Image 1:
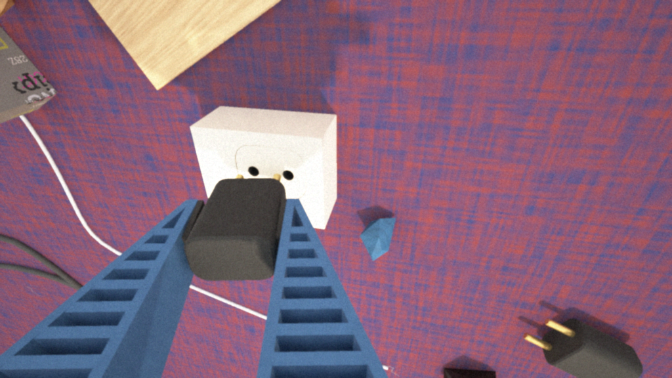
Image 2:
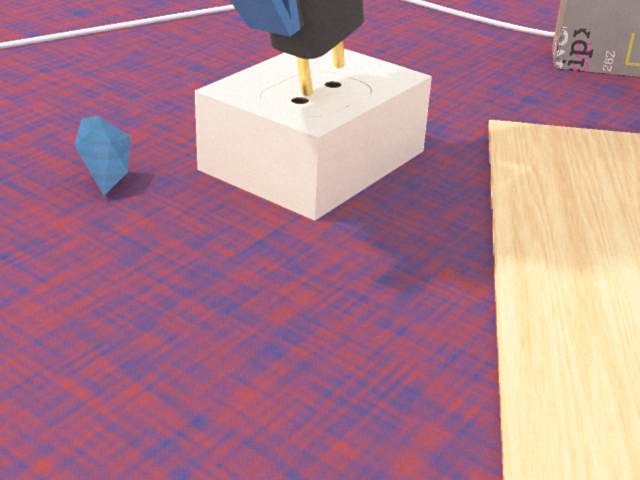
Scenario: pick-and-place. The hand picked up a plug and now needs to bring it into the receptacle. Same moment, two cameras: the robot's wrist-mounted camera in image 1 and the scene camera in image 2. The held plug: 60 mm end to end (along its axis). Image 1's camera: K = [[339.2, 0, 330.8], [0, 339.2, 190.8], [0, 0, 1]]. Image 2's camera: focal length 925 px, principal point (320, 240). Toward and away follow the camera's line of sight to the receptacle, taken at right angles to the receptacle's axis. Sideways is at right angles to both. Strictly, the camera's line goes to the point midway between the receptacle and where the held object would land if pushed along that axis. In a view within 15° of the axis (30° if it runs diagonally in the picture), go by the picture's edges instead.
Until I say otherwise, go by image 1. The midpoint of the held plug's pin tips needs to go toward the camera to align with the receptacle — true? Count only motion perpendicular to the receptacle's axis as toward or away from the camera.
Yes
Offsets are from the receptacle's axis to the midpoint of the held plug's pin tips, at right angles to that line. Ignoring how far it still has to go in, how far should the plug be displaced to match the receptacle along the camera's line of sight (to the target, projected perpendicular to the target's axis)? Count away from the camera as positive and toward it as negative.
-4.3 mm
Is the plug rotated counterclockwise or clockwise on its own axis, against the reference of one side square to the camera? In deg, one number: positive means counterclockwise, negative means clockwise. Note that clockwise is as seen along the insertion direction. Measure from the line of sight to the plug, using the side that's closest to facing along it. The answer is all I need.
+22.7
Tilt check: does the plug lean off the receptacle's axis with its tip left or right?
Left
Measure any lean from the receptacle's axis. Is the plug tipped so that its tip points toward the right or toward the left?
Its tip points toward the left.
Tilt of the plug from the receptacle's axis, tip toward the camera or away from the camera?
Away
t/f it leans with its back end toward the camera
true
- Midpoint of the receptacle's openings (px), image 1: (270, 173)
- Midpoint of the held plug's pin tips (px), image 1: (258, 176)
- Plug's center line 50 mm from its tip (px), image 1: (236, 242)
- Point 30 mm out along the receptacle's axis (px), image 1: (245, 207)
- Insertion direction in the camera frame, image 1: [0.23, -0.54, 0.81]
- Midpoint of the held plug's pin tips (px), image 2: (323, 79)
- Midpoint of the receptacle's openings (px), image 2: (316, 92)
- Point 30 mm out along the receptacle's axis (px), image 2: (320, 8)
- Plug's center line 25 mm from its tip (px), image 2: (316, 16)
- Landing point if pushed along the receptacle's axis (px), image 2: (323, 86)
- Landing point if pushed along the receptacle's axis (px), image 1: (261, 174)
